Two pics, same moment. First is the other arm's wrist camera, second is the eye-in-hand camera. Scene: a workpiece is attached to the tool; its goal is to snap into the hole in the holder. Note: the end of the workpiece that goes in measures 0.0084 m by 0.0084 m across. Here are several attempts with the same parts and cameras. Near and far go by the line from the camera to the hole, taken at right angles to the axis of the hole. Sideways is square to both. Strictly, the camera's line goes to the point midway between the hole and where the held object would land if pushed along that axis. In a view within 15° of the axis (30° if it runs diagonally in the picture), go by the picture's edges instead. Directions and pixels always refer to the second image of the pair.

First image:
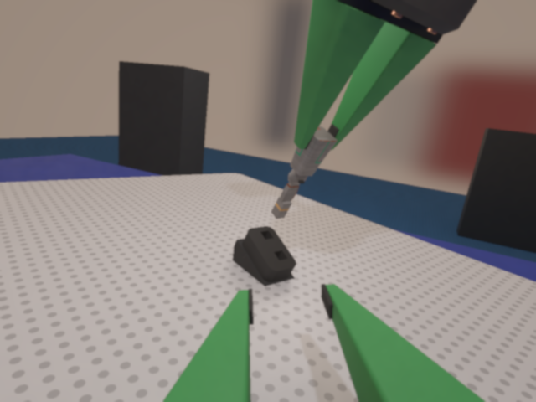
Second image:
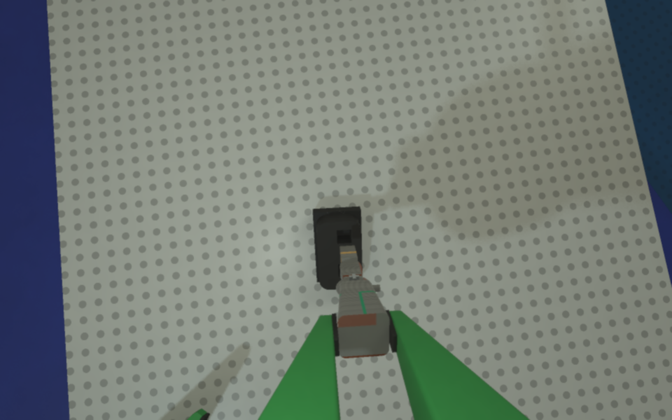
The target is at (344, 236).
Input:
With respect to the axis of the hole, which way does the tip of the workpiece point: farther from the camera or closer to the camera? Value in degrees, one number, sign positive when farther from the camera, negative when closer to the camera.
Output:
0
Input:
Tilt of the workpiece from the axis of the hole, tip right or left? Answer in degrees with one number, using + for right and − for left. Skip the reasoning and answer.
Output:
0
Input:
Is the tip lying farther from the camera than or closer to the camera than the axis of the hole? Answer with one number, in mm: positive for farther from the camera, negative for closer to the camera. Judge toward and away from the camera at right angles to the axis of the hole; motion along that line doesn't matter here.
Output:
0.0
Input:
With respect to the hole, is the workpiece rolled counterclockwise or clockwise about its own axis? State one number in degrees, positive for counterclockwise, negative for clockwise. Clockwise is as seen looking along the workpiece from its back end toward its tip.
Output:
0
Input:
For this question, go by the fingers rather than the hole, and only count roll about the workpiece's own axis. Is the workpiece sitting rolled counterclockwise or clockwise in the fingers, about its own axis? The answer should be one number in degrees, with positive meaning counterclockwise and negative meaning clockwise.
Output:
0
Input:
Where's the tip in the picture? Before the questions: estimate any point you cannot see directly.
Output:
(347, 252)

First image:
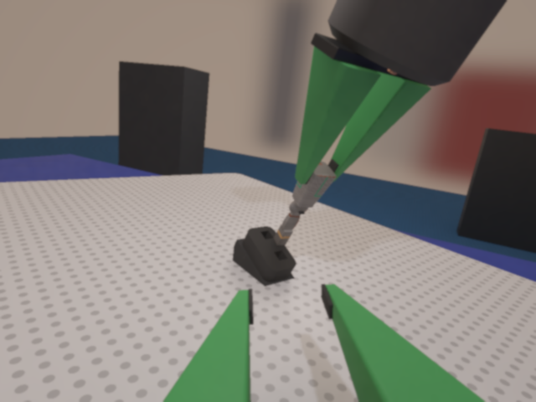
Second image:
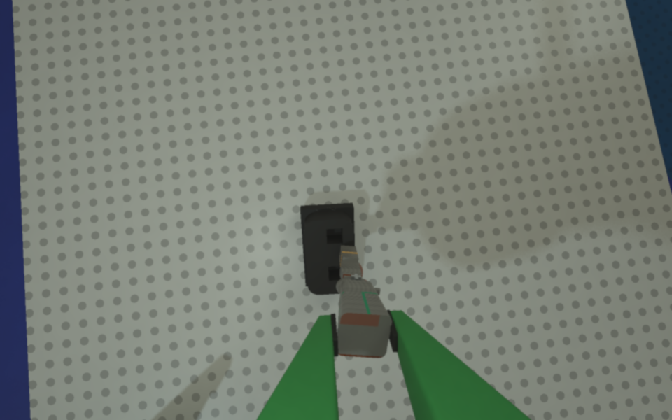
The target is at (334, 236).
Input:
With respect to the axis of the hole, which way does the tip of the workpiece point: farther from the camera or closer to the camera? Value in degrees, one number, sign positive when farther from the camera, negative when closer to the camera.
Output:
0
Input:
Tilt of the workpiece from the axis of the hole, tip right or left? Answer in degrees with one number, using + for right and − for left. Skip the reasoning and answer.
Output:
0
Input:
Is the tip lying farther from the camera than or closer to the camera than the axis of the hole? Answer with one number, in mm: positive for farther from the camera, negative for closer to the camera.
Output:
10.7
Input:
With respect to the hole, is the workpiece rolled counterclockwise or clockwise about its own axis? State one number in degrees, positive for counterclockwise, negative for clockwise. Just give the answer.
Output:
-9
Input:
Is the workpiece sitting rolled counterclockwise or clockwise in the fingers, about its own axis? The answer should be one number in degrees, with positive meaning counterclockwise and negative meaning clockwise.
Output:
-9
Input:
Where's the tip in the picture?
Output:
(347, 252)

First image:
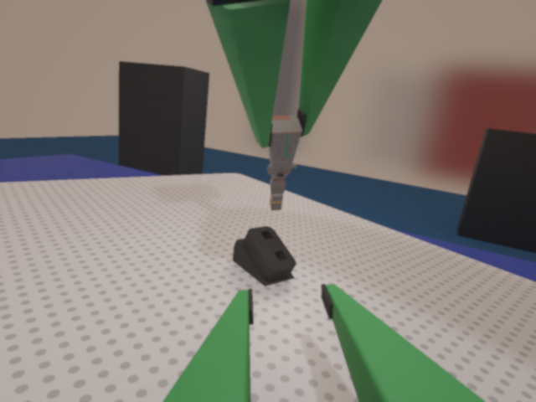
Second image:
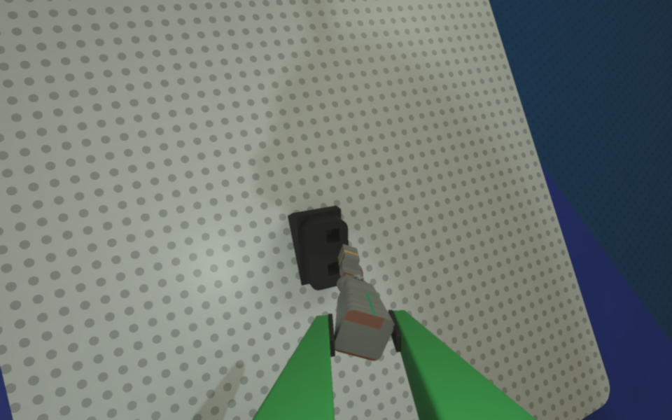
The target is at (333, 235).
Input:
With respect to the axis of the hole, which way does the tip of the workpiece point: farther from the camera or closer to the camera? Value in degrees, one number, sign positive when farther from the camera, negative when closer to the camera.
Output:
14
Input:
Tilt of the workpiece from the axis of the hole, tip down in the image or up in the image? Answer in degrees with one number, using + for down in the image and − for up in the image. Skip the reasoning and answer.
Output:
-15
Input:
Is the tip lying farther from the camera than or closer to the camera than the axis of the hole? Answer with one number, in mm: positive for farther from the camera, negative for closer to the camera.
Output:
-4.7
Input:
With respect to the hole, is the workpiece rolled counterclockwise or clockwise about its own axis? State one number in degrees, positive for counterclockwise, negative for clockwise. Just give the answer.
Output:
-22
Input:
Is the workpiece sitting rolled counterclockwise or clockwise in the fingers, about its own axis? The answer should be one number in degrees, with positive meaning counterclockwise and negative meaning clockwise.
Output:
-22
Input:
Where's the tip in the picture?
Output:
(347, 252)
